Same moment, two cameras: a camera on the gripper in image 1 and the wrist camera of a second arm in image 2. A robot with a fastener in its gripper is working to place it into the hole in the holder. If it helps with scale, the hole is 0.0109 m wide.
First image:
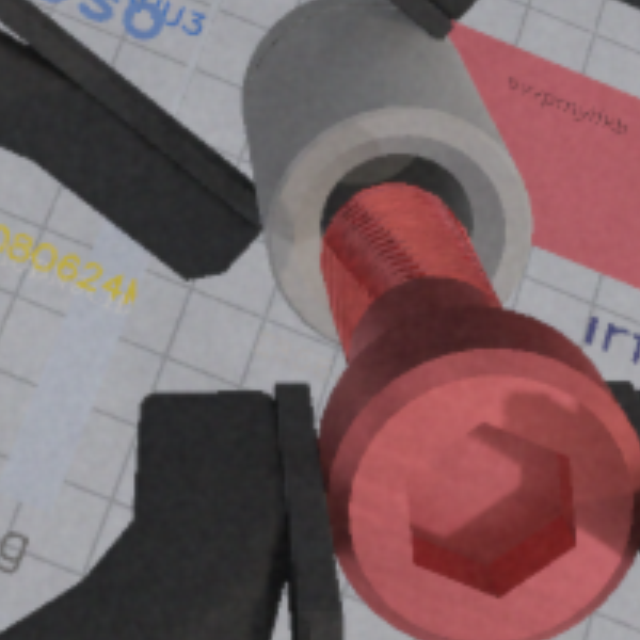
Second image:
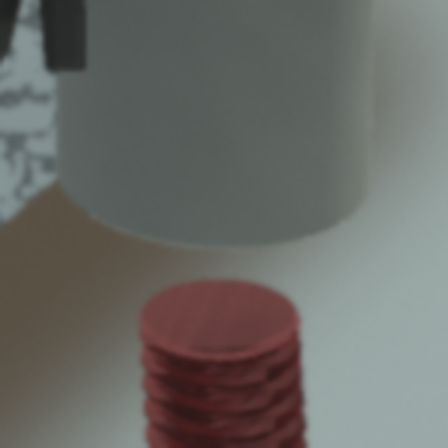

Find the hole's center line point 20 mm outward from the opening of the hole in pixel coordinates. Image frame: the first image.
x=438, y=350
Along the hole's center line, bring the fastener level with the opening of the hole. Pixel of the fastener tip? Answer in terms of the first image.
x=380, y=214
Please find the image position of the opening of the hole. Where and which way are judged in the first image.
x=400, y=236
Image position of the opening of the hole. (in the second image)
x=211, y=176
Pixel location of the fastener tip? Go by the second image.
x=218, y=311
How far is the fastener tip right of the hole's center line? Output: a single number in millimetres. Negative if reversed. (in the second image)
0.5
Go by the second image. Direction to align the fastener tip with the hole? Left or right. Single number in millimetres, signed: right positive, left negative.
-0.5
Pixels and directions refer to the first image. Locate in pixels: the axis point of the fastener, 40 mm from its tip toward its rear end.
x=475, y=469
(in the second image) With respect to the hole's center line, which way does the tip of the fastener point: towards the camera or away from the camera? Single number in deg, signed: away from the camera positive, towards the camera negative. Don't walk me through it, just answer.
3.9
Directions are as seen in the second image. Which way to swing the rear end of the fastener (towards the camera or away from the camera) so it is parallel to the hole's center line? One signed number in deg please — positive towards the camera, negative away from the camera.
-3.9
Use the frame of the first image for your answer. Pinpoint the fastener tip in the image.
x=393, y=254
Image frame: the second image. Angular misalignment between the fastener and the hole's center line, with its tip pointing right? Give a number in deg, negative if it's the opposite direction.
-4.1
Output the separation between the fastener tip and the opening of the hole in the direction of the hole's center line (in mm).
7.6 mm
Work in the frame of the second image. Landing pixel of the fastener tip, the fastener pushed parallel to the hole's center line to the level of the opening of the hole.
x=220, y=193
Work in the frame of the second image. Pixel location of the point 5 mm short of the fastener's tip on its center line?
x=223, y=391
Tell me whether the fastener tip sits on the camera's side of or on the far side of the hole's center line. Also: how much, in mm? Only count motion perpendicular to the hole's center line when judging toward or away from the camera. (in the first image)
Camera's side, 2.0 mm
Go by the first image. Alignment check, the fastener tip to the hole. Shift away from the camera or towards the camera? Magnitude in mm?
Away, 2.0 mm
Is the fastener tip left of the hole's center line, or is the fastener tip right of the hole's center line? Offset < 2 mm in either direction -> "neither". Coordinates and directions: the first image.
neither
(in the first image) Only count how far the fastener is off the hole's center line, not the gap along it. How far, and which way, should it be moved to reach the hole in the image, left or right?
0.8 mm right
